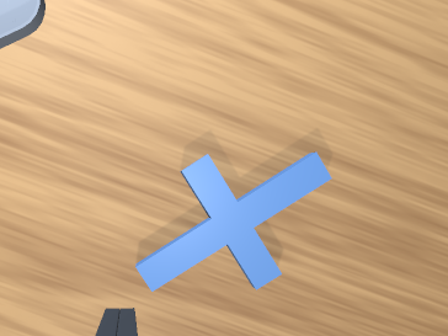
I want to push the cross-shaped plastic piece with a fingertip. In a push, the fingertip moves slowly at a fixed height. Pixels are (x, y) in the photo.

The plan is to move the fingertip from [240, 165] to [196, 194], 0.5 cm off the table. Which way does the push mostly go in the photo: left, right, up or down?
left

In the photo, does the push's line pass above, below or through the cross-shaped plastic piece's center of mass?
Above it

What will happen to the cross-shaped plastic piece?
It slides, and turns counterclockwise by about 25° (seen from above).
